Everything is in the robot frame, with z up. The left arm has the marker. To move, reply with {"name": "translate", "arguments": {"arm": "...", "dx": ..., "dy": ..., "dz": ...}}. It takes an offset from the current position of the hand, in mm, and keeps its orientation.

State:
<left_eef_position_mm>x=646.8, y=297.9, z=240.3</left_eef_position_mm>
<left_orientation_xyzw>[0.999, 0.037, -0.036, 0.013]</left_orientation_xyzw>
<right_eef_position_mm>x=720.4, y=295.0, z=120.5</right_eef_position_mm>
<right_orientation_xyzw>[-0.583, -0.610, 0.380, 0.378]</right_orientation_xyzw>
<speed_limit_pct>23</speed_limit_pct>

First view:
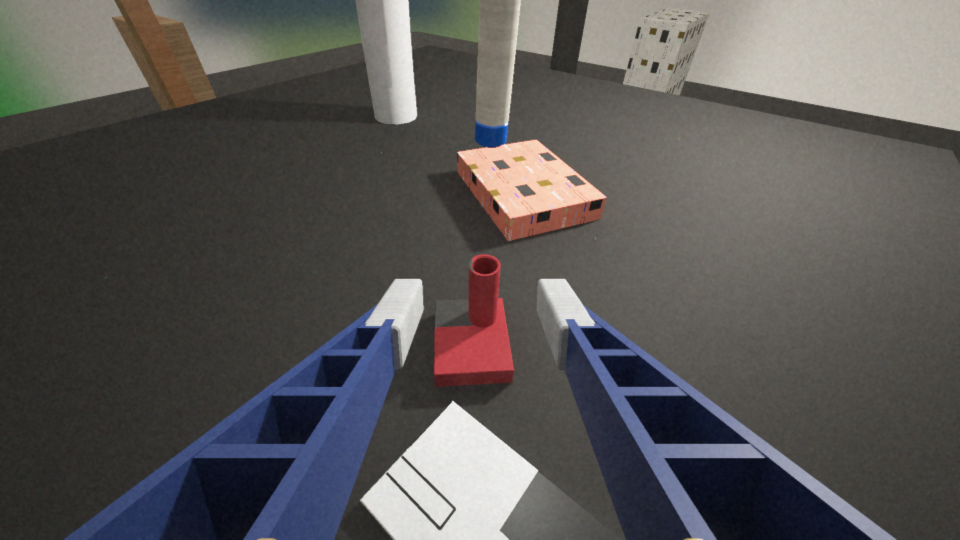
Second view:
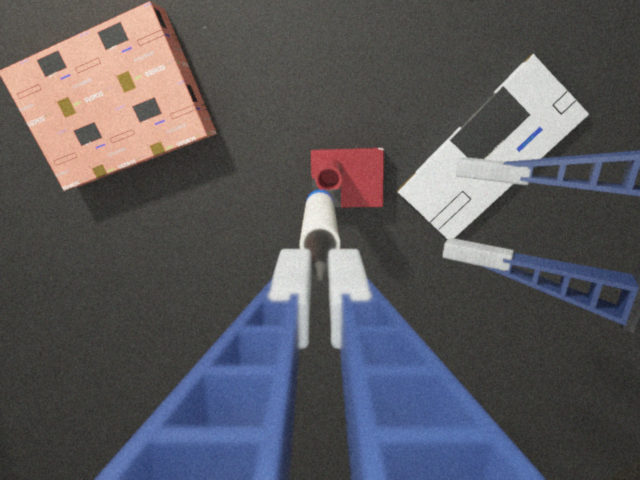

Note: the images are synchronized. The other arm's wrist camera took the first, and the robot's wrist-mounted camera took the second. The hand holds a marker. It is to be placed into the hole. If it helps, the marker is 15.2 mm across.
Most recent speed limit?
23%
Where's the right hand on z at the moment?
120.5 mm
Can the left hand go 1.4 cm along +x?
{"name": "translate", "arguments": {"arm": "left", "dx": 14.0, "dy": 0.0, "dz": 0.0}}
